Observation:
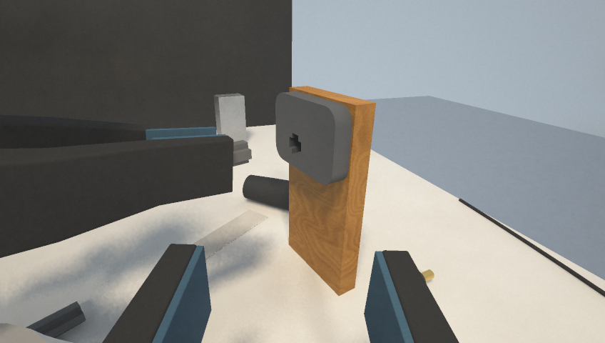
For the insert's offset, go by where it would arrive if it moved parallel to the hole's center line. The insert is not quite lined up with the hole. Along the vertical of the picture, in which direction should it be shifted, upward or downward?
Downward
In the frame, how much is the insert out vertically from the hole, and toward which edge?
1.3 mm, toward the top edge
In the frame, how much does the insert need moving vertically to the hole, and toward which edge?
1.3 mm, toward the bottom edge
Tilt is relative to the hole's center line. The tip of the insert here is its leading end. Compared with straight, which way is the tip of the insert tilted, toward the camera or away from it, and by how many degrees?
Away from the camera, 6.8°
